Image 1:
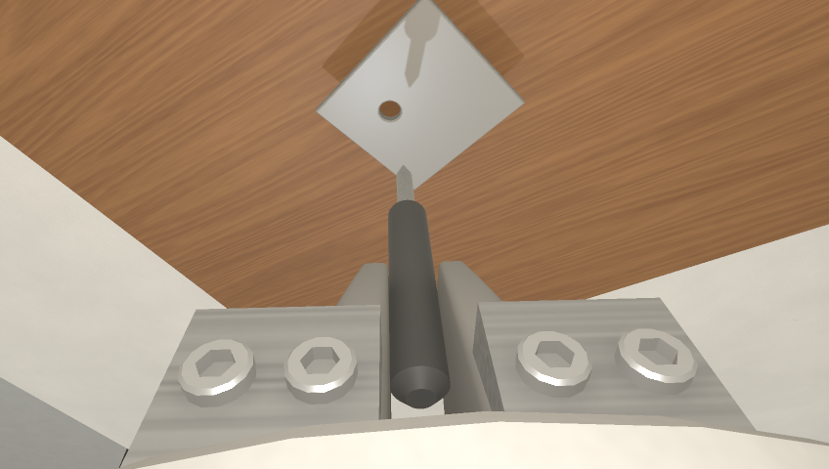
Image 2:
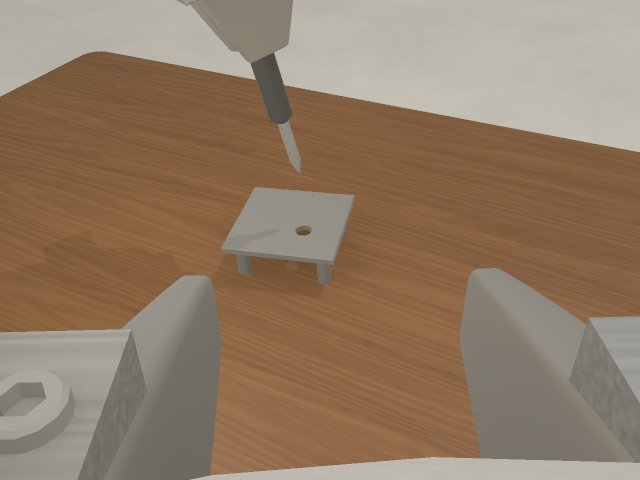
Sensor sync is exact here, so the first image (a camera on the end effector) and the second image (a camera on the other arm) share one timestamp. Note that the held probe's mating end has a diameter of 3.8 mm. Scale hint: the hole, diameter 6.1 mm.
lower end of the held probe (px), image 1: [403, 166]
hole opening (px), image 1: [390, 111]
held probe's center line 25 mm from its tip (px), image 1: [407, 217]
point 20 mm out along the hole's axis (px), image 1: [388, 151]
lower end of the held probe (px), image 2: [299, 173]
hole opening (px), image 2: [303, 229]
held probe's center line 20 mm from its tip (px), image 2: [284, 127]
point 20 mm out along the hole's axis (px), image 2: [298, 186]
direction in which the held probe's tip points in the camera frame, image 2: [0.23, 0.71, 0.67]
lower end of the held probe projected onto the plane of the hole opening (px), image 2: [304, 222]
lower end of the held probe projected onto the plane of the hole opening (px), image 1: [403, 120]
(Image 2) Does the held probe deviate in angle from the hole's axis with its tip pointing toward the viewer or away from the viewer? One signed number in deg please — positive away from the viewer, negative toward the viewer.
2.6
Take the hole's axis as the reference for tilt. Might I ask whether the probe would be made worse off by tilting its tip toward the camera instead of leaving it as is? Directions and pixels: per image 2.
No
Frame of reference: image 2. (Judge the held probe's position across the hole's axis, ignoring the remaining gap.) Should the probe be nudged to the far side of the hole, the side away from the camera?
No
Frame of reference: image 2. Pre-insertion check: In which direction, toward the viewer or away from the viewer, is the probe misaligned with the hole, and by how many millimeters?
Away from the viewer, 4.6 mm
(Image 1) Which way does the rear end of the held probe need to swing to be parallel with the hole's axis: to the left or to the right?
left
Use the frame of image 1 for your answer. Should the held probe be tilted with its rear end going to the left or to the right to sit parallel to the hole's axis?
left
